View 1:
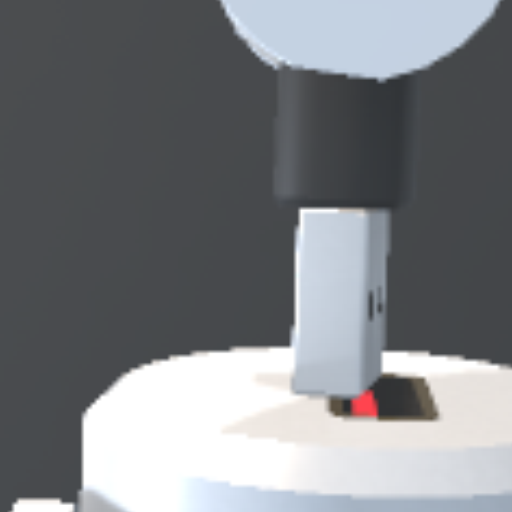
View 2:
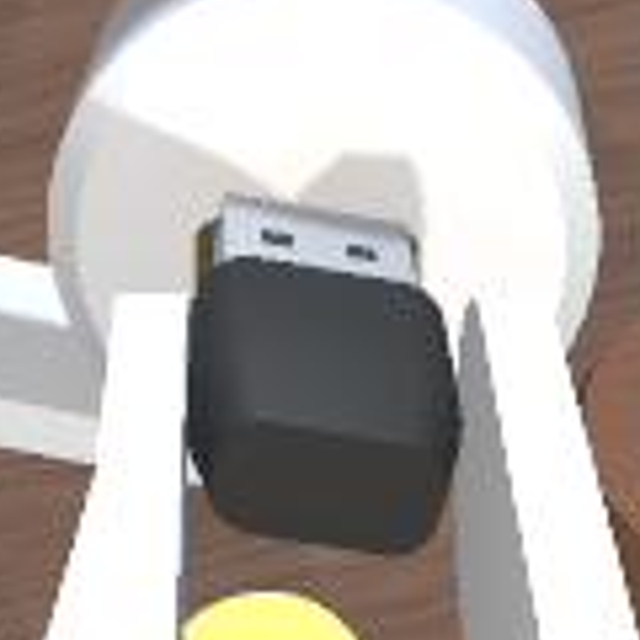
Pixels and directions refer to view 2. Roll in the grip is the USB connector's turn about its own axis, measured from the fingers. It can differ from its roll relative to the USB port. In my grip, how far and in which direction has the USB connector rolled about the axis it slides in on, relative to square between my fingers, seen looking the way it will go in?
9.8° clockwise

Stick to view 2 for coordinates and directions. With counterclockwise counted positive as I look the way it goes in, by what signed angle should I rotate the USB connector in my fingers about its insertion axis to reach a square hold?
9.8°

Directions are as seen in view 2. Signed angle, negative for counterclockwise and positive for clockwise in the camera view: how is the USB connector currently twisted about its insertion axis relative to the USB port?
9.8°

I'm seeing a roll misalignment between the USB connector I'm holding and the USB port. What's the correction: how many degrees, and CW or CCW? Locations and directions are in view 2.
9.8° CCW

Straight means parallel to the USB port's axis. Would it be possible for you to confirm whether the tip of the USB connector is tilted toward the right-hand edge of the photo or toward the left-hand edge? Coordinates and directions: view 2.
It is tilted toward the left-hand edge.

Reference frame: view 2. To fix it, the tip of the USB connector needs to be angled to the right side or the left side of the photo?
It needs to be angled to the right side.

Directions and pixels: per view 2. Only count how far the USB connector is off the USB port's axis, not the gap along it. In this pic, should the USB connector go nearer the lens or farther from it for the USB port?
Farther

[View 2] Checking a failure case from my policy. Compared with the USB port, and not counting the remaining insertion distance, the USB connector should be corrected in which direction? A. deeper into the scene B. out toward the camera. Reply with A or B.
A
